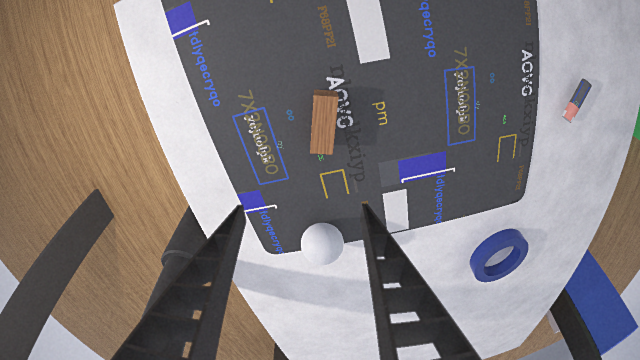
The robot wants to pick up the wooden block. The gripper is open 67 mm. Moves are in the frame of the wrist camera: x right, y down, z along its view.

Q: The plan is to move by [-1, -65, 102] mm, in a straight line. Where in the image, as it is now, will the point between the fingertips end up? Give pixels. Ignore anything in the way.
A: [308, 130]

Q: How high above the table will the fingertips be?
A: 42 mm

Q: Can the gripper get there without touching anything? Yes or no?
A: Yes
